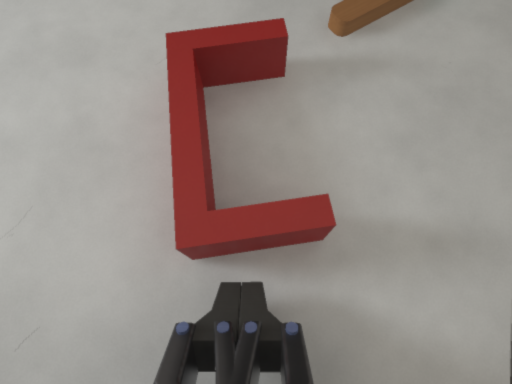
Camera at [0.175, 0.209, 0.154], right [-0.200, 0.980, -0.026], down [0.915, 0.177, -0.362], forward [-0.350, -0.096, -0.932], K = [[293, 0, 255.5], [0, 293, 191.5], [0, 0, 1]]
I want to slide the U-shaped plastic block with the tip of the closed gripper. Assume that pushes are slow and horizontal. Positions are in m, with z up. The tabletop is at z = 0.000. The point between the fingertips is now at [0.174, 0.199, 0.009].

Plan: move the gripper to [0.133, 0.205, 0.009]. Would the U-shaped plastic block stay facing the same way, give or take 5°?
No
